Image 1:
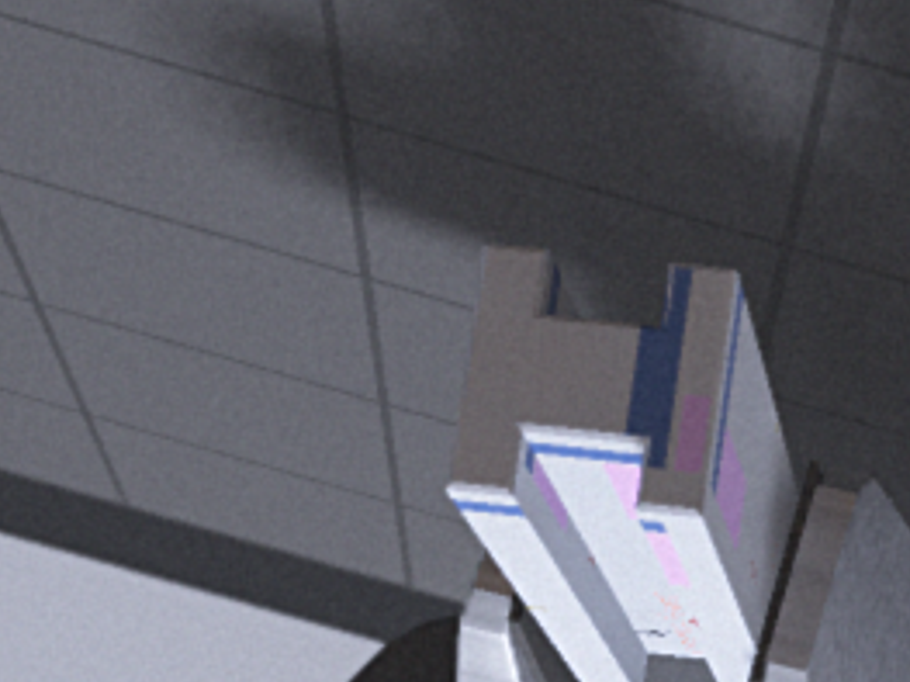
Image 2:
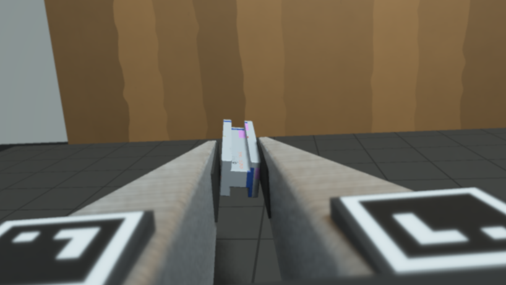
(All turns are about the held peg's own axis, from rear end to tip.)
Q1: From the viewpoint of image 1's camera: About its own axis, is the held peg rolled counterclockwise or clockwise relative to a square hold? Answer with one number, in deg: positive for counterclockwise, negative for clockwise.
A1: 8
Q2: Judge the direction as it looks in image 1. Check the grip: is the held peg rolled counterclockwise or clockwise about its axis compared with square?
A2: counterclockwise
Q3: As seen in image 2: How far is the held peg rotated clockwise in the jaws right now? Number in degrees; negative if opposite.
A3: 8
